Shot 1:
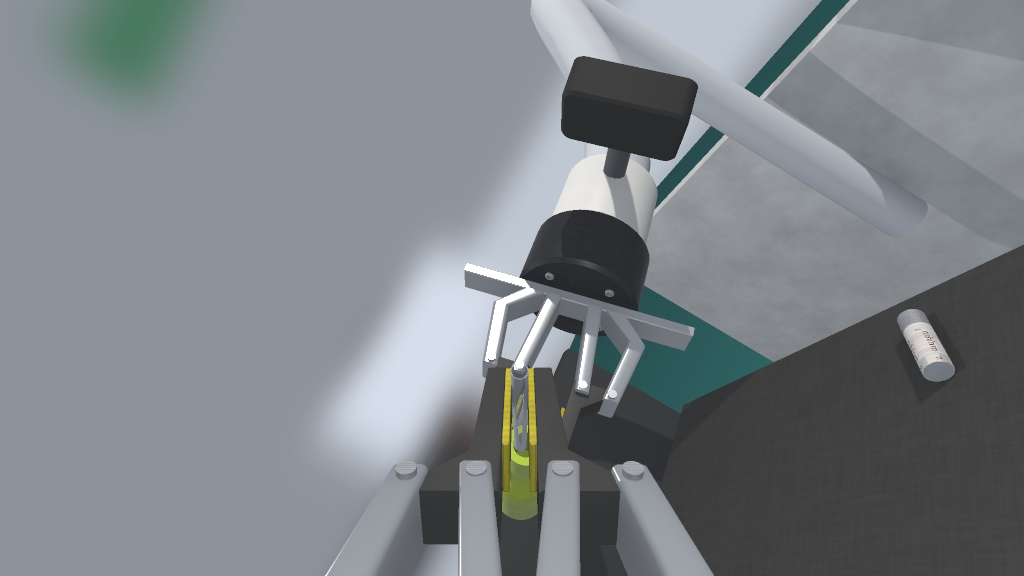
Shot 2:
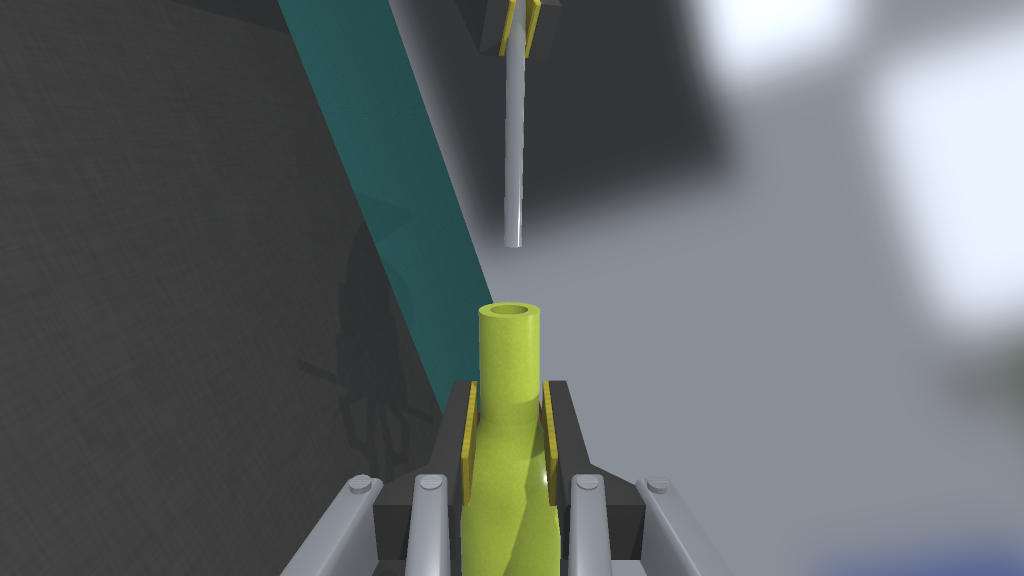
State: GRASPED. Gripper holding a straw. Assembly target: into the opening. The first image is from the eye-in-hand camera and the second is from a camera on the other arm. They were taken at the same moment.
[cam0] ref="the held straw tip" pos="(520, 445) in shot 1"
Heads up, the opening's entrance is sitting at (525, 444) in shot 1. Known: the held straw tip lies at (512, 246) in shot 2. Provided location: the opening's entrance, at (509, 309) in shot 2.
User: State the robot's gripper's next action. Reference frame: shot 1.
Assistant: Shift the straw 0.26 cm right and 0.45 cm up in the image. Then push it straight in.
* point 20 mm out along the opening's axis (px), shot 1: (527, 431)
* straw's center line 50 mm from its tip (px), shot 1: (519, 403)
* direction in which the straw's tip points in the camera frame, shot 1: [0.02, 0.51, 0.86]
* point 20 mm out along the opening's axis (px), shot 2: (508, 238)
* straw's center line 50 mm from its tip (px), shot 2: (515, 56)
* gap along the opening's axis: 1.71 cm
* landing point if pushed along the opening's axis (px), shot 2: (513, 305)
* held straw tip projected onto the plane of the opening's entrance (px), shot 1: (519, 455)
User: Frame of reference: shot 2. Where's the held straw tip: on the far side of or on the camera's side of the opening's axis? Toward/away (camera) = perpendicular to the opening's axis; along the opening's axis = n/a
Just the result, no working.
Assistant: far side
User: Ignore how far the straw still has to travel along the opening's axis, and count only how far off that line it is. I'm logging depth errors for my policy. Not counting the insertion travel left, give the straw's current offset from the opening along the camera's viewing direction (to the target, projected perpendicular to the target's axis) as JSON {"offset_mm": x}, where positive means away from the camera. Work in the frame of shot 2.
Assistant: {"offset_mm": 5.1}
